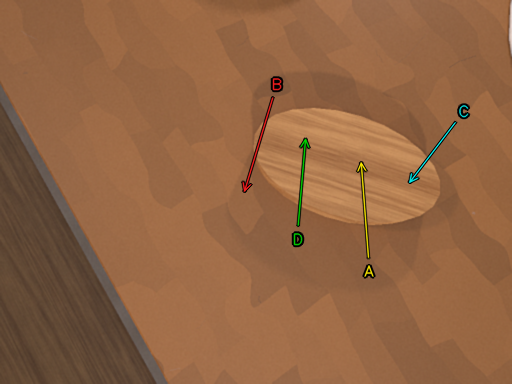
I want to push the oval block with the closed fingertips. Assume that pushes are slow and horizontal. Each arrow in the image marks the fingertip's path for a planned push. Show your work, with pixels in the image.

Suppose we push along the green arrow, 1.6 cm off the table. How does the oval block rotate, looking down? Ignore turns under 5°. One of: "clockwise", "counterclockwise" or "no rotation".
Center of mass: [342, 167]
Path: [298, 225] to [305, 139]
Looking along the push, its line passes 3.3 cm left of the center of mass.
Pushing on the left turns it clockwise.
Answer: clockwise
